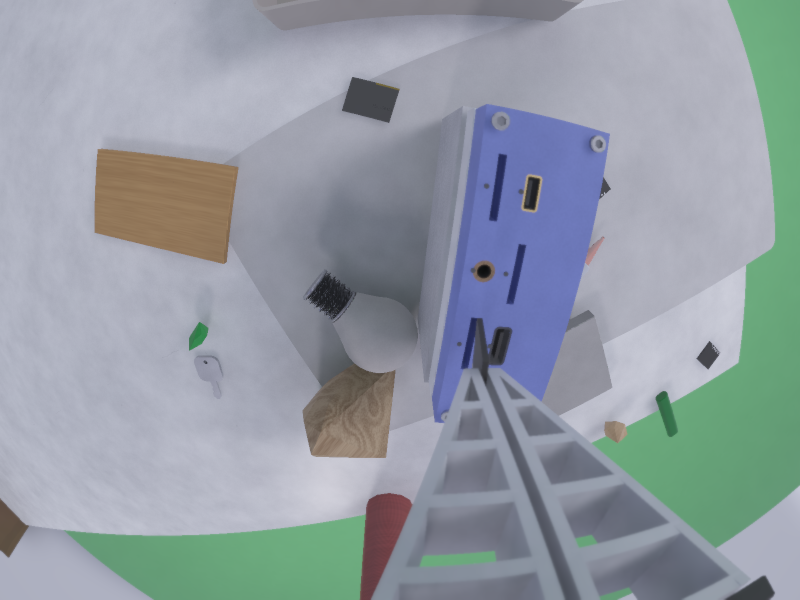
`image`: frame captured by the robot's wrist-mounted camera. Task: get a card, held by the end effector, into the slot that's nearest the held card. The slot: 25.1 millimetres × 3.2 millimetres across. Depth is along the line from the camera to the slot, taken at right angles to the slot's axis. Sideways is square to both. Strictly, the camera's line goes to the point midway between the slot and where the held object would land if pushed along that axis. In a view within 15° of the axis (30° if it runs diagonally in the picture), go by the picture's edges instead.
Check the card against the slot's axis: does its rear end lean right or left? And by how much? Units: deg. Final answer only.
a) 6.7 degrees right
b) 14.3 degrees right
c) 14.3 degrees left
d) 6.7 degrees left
d
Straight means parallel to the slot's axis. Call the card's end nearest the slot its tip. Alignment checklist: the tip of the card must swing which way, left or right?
left
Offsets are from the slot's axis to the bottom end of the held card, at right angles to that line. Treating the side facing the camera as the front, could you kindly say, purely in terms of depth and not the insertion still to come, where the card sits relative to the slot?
In front of it
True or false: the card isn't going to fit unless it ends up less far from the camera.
False
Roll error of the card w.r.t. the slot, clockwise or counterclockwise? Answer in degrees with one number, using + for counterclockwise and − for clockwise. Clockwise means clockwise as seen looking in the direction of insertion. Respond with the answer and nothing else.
5.6
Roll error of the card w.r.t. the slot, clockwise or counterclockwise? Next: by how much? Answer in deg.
5.6 degrees counterclockwise
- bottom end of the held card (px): (476, 345)
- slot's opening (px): (469, 344)
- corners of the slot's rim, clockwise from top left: (471, 317), (478, 318), (467, 369), (460, 369)
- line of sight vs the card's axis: 29.4 degrees
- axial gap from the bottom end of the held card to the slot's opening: 8 mm
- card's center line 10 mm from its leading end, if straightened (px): (481, 358)
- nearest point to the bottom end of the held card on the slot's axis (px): (472, 354)
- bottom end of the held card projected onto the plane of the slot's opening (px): (473, 335)
